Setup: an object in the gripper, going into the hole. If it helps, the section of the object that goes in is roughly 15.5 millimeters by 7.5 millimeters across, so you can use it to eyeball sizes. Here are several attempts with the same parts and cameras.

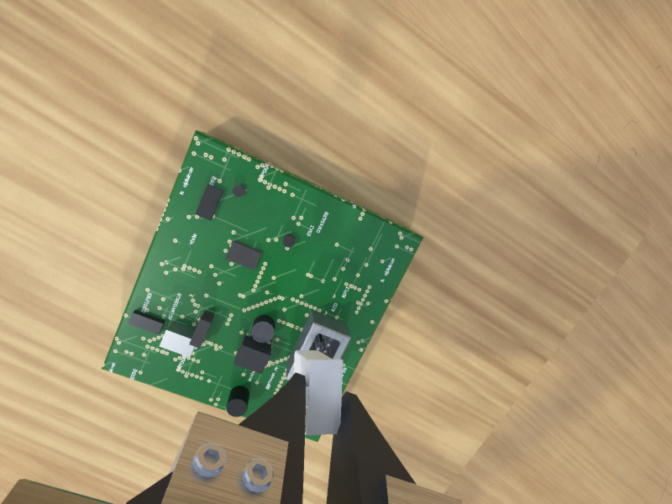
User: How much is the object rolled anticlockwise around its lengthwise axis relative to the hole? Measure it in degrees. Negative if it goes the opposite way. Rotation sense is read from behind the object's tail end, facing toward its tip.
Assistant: 19

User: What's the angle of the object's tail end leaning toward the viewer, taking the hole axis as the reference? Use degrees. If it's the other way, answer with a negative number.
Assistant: 19

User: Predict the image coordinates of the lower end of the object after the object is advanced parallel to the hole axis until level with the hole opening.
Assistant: (305, 362)

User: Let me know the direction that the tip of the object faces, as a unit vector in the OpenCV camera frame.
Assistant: [-0.25, 0.11, 0.96]

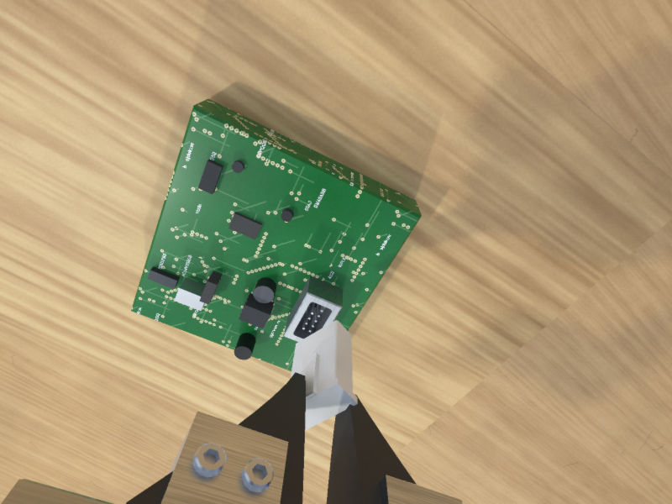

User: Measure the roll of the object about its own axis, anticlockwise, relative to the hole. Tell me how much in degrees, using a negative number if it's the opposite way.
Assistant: -28

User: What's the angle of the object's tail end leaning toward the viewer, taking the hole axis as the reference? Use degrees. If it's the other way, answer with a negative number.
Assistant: 1

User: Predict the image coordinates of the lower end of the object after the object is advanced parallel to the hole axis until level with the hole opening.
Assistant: (326, 298)

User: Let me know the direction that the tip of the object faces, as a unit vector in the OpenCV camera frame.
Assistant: [0.02, -0.46, 0.89]

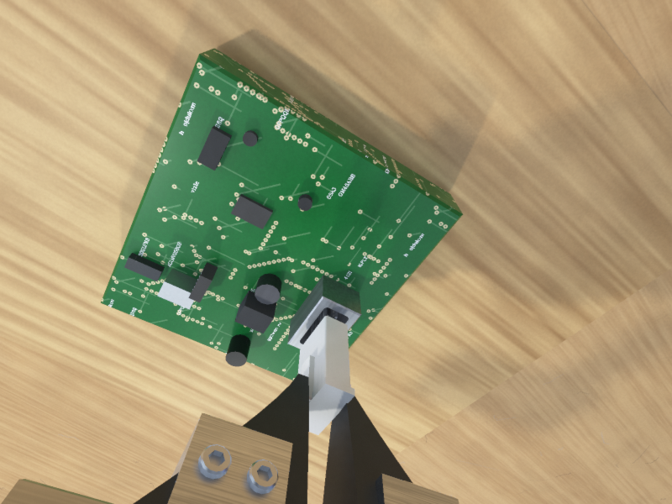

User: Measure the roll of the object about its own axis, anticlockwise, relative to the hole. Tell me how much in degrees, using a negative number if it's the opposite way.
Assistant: 0

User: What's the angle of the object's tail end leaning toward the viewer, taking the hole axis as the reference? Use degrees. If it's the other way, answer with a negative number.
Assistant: 0

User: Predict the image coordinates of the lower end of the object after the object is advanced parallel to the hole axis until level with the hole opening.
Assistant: (323, 330)

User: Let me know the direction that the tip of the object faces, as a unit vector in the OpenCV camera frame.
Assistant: [-0.01, -0.51, 0.86]

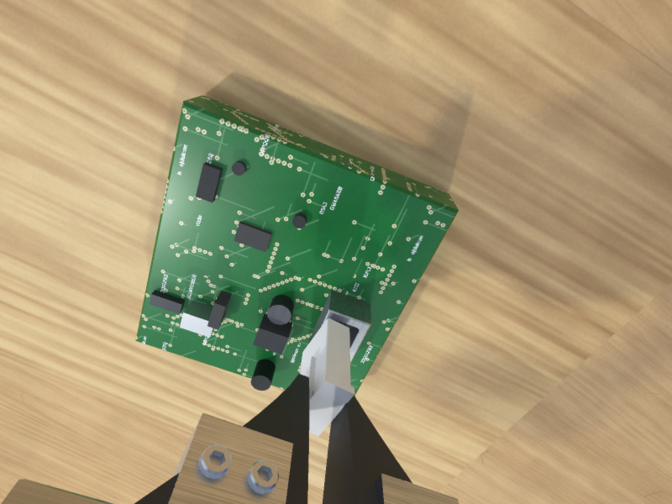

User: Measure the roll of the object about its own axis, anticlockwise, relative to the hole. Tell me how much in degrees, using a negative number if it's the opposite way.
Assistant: -10

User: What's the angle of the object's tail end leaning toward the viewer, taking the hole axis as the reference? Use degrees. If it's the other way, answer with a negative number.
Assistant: -1

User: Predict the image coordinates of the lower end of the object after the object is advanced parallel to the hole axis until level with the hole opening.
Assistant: (326, 337)

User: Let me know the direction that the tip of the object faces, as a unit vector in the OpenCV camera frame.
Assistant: [0.02, -0.46, 0.89]

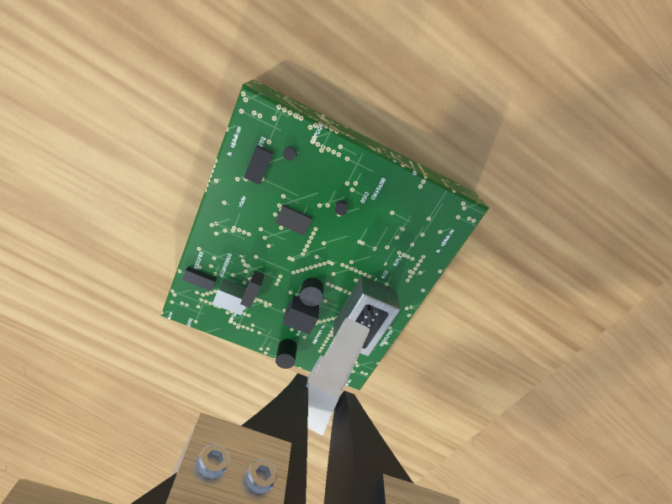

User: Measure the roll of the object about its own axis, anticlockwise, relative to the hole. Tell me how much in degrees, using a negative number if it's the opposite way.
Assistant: 10

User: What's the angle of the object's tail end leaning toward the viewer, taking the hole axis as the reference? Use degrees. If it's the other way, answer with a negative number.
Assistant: -3

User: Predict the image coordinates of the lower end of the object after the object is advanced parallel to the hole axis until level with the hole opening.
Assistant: (350, 317)

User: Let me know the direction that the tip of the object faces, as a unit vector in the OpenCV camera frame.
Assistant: [0.37, -0.50, 0.79]

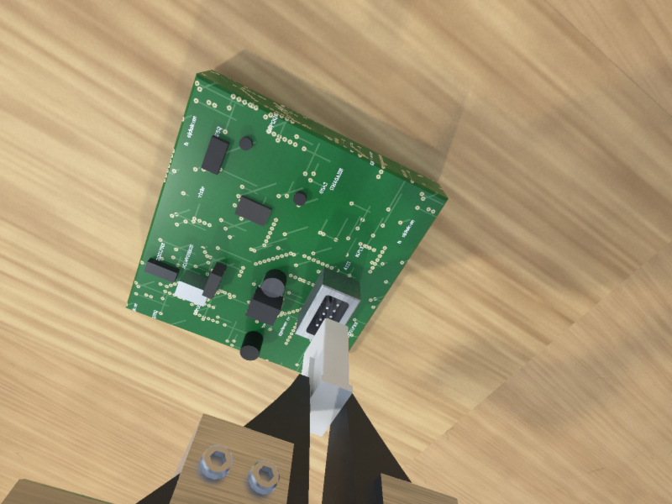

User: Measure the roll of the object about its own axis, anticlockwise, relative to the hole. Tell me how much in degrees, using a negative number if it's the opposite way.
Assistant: 0

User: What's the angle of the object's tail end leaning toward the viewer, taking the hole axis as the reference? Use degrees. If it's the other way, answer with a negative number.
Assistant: 0

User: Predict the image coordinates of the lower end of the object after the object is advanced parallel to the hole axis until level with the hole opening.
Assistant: (327, 318)

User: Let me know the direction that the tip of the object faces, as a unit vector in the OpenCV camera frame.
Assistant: [0.02, -0.46, 0.89]

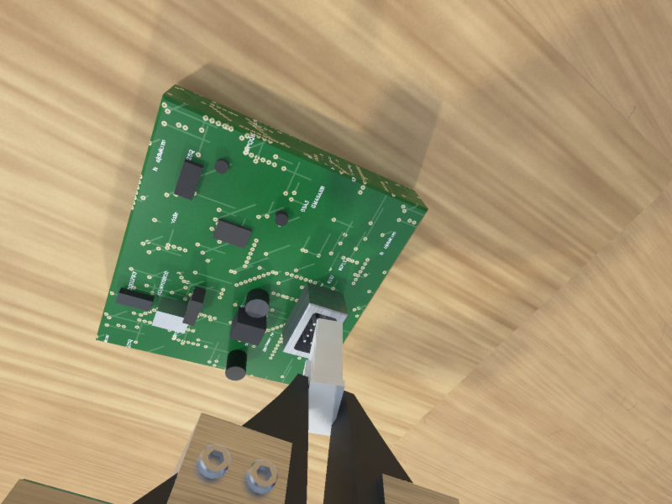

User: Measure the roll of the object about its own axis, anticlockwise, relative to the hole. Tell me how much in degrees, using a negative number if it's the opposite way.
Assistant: 15

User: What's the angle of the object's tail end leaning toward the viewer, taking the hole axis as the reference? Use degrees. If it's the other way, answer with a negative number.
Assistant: 4

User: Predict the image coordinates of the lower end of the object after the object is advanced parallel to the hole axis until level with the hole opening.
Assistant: (322, 321)

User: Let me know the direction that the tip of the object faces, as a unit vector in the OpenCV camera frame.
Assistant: [0.02, -0.46, 0.89]

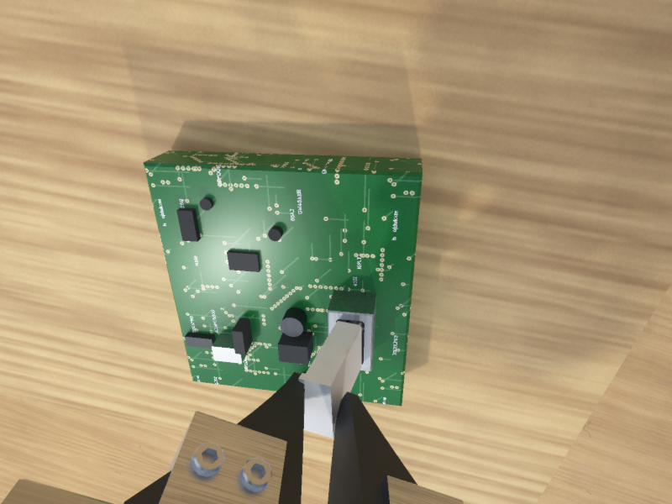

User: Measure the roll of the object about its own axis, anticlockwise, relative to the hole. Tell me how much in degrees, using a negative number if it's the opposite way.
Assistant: 1

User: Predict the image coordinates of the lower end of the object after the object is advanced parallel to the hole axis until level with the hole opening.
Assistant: (349, 342)

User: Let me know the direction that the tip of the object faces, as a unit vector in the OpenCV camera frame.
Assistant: [0.34, -0.43, 0.84]
